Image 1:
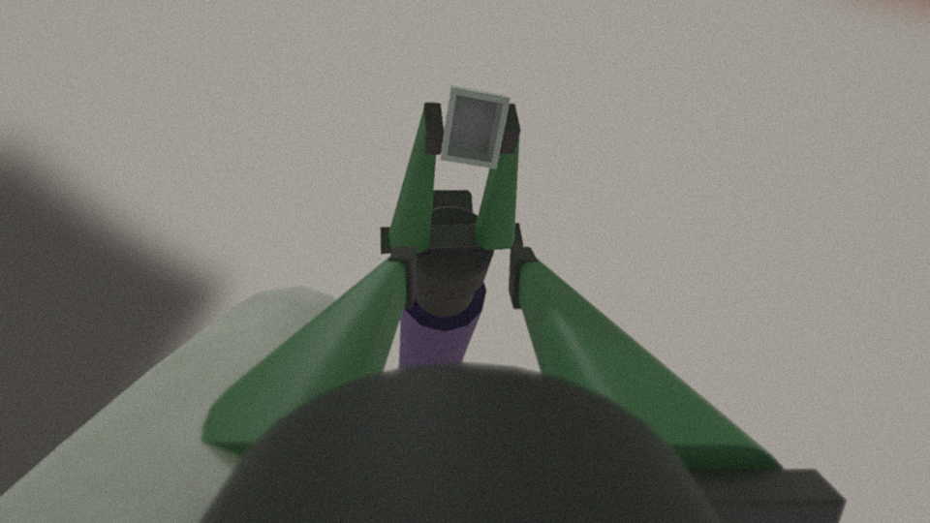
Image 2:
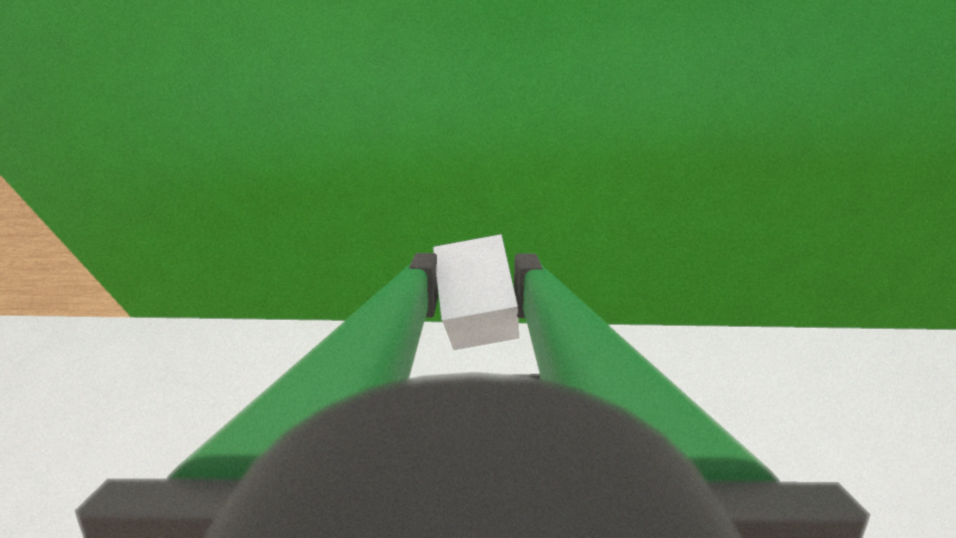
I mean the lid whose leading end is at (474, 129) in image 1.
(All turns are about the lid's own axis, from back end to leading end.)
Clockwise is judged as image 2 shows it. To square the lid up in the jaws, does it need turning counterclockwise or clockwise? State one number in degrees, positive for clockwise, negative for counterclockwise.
9
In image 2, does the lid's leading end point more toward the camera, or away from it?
away
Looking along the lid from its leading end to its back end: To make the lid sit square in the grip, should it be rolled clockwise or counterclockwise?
counterclockwise
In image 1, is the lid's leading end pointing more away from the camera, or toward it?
toward
